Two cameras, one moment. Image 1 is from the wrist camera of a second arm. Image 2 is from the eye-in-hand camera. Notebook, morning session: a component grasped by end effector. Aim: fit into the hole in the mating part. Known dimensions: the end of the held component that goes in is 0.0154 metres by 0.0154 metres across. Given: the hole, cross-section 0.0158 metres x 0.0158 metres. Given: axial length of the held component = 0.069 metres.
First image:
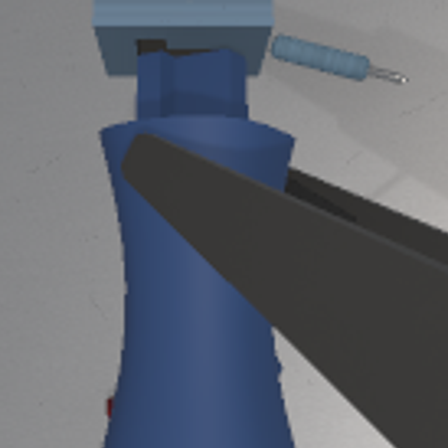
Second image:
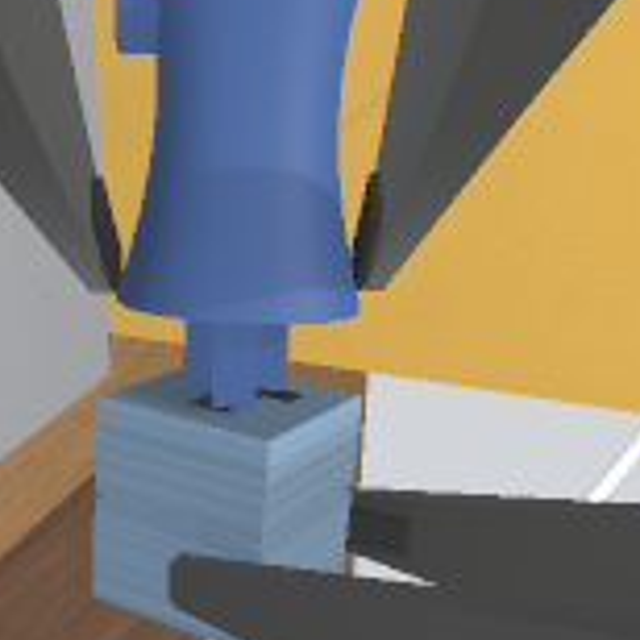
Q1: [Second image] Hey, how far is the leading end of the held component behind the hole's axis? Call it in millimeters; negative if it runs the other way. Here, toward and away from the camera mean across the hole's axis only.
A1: -3

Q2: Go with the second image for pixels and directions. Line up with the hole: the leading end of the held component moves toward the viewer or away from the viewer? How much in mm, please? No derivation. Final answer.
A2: 3 mm away

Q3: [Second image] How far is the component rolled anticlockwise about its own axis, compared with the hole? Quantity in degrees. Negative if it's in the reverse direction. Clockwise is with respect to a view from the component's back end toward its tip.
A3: 31

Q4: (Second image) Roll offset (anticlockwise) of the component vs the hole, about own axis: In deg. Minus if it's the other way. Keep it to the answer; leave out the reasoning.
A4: 31

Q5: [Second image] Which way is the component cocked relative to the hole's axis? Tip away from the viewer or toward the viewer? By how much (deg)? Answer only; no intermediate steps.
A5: 1° toward

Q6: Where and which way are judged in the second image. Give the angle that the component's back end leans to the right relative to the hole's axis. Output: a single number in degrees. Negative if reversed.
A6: -1

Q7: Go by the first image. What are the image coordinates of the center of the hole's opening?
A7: [183, 54]

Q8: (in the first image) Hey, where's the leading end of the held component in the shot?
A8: [198, 59]

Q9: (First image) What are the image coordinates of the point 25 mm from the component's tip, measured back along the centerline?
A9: [199, 204]

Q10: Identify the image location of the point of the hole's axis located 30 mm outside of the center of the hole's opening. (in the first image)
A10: [183, 227]

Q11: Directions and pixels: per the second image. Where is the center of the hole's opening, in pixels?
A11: [234, 395]

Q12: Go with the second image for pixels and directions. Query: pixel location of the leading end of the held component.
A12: [234, 393]

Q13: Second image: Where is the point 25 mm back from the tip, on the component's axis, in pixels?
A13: [242, 220]

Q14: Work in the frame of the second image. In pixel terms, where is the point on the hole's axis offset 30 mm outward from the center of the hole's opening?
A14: [249, 191]

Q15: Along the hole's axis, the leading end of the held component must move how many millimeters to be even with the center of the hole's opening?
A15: 1 mm

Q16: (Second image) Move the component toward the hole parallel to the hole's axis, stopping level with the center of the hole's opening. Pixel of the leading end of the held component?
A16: [233, 402]

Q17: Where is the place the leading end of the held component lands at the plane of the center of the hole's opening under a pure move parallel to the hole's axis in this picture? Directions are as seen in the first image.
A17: [198, 51]

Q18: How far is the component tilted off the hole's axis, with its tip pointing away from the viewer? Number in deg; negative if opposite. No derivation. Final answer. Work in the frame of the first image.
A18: -2

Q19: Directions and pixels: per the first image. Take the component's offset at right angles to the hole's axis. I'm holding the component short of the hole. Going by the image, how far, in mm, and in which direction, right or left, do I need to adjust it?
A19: 3 mm, left

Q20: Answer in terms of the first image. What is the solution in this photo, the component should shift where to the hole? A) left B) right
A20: A
